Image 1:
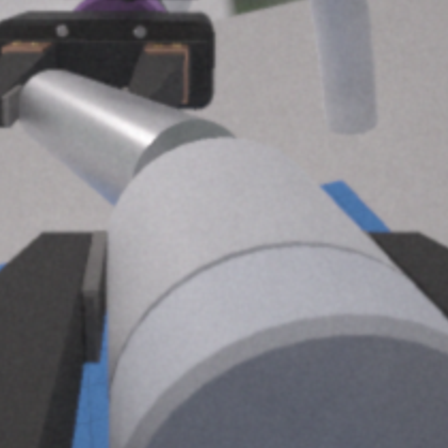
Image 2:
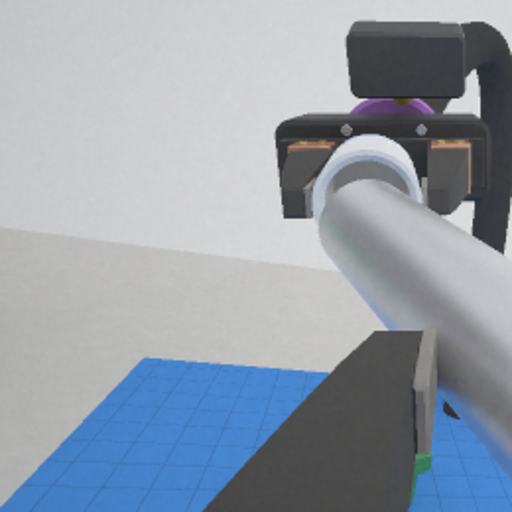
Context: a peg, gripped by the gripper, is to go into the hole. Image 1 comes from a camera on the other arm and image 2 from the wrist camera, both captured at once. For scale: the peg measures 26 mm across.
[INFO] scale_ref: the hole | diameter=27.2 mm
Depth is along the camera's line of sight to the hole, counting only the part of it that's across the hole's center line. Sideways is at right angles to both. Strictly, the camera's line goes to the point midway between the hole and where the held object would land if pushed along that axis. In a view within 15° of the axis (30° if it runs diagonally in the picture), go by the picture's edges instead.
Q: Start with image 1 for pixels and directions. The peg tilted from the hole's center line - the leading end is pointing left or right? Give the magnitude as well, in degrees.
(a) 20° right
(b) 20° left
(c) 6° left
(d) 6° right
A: a
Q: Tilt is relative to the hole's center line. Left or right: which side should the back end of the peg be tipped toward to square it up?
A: Right
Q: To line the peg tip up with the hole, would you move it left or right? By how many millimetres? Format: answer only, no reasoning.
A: right, 0.4 mm
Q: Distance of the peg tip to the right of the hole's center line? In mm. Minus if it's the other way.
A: -0.4
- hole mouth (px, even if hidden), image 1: [218, 245]
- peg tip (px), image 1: [191, 184]
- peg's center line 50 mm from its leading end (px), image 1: [103, 135]
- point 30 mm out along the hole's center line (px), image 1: [191, 178]
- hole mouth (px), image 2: [368, 204]
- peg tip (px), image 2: [366, 225]
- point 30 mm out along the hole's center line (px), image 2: [364, 228]
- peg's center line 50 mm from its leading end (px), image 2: [448, 297]
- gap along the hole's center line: 26.5 mm
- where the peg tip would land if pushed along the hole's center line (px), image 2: [369, 204]
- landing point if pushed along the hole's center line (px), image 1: [216, 245]
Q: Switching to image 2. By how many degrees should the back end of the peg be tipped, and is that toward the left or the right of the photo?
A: 20°, toward the left.
